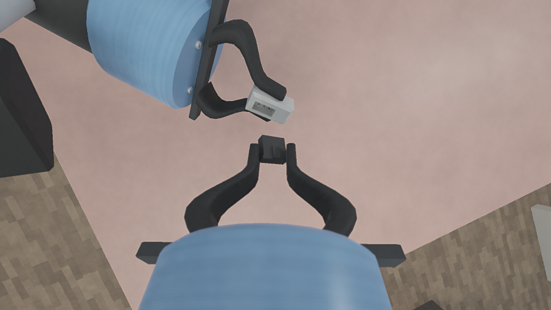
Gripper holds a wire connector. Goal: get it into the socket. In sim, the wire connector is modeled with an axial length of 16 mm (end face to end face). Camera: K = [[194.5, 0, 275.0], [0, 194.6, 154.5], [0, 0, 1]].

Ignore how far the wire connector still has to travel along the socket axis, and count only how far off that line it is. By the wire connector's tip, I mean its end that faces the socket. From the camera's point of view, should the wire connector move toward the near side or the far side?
Toward the near side.

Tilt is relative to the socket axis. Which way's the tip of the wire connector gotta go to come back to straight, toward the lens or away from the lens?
Away

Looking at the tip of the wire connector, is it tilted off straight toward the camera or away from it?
Toward

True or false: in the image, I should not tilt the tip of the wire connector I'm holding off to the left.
True

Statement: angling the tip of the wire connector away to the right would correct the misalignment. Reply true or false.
true

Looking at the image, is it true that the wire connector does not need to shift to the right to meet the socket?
Yes

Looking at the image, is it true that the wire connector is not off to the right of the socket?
No

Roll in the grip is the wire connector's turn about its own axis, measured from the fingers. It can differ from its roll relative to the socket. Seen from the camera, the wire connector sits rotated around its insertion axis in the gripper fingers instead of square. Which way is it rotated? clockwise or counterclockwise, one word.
clockwise

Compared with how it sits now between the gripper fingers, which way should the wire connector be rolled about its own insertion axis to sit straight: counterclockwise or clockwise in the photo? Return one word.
counterclockwise
